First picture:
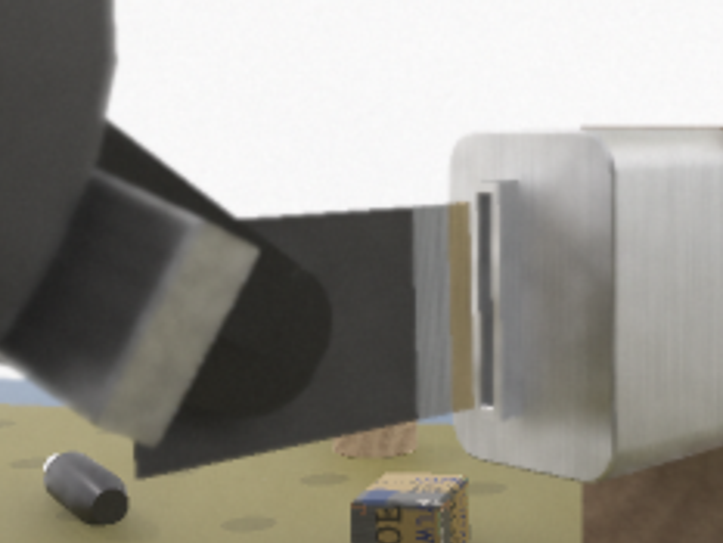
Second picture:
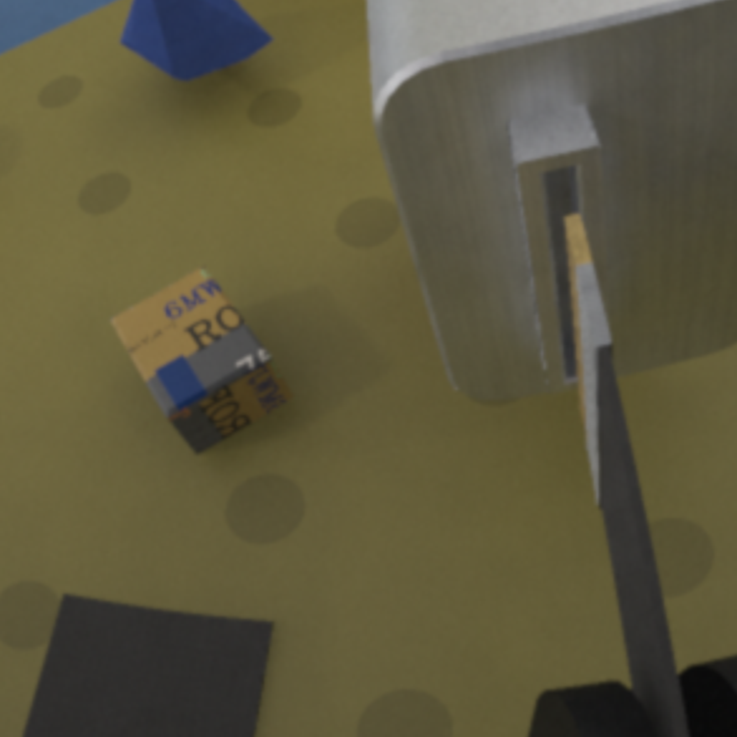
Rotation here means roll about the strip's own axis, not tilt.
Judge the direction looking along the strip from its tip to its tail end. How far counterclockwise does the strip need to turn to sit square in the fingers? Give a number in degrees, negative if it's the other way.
14
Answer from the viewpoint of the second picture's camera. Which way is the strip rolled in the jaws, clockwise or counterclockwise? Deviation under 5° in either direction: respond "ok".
Counterclockwise
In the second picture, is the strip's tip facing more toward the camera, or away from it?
Away
